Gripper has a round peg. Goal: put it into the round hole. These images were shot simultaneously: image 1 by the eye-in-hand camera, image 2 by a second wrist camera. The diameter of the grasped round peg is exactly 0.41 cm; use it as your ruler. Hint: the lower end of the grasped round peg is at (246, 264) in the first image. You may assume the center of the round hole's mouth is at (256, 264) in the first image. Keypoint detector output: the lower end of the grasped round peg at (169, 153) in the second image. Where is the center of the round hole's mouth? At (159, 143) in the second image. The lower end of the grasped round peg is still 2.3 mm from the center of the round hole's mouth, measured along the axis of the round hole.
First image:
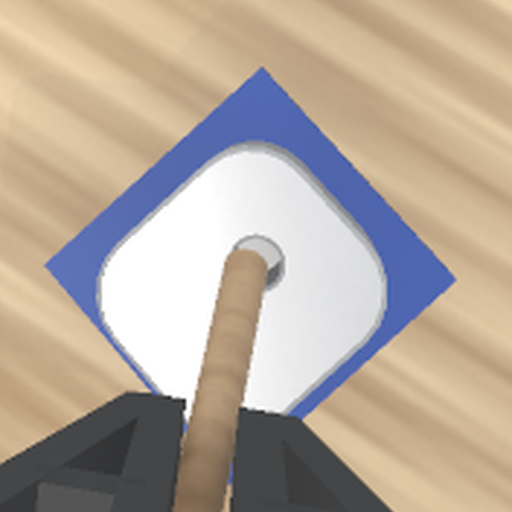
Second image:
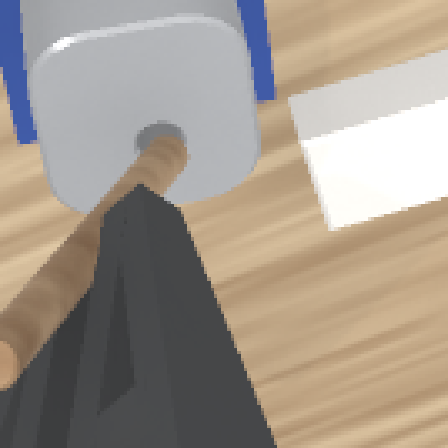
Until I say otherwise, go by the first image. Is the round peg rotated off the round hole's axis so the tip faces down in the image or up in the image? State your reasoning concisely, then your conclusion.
Tip at (246, 264)
20 mm back along its center line: (215, 415)
If it were straight, that would be at (238, 289)
The difference has a component of 132.4 px down in the image
At about 12.43 px/mm, that's 132.4 / 12.43 = 10.7 mm
Its rear end leans asin(10.7 / 20) = 32° that way, so its tip points up in the image
Answer: Up
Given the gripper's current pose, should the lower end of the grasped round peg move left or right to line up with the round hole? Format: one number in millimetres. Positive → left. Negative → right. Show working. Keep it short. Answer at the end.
Tip at (246, 264), round hole at (256, 264)
Gap along the axis ≈ 2.3 mm
Pushed straight in, it lands at (247, 261)
Its miss has a component of 9.3 px left
Scale that way ≈ 10.48 px/mm
Offset = 9.3 / 10.48 = 0.9 mm
Answer: -0.9
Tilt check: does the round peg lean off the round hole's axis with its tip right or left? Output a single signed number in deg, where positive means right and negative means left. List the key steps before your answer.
Tip at (246, 264)
20 mm back along its center line: (215, 415)
If it were straight, that would be at (238, 289)
The difference has a component of 27.6 px left
At about 12.08 px/mm, that's 27.6 / 12.08 = 2.3 mm
Its rear end leans asin(2.3 / 20) = 7° that way, so its tip points right
Answer: 7
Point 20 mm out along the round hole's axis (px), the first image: (250, 288)
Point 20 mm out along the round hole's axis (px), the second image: (186, 292)
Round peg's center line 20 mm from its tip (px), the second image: (110, 224)
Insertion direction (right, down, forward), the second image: [-0.12, -0.51, 0.85]
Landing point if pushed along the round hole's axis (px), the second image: (166, 137)
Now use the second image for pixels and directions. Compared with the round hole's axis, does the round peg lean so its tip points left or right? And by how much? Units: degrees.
19° right
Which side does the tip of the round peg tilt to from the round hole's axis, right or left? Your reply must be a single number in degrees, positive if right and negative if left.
19
